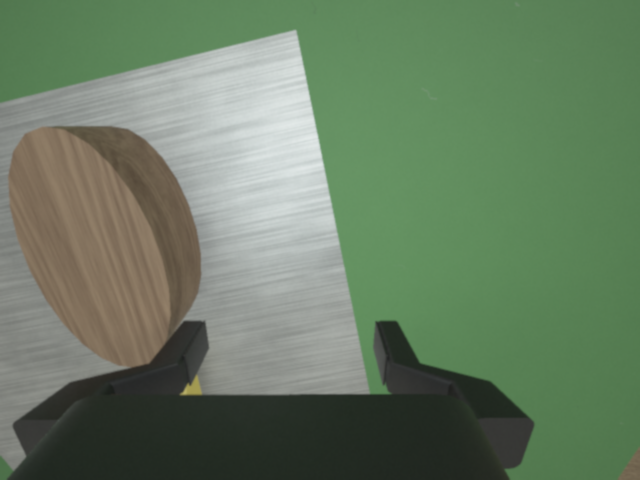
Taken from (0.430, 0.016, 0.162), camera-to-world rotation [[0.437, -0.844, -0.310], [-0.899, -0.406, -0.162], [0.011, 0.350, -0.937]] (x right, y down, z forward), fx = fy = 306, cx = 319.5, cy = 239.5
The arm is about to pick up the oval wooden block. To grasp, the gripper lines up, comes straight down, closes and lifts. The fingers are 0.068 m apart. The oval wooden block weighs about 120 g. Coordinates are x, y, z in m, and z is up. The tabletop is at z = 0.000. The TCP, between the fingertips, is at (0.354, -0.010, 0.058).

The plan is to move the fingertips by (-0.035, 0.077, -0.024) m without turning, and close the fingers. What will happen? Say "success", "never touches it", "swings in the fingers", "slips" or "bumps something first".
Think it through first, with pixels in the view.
Open fingertips: (45, 299) and (188, 300)
Their height above the table: 0.034 m
Way in: clear.
The fingers overlap it by 0.007 m from their tips.
Width at the pads: 0.055 m
Once gripped, the pads press on it about 10° from head-on.
Weight: about 120 g
Center of mass: (123, 247), 0.021 m horizontally from the middle of where it's gripped
The pads can hold that.
Answer: success
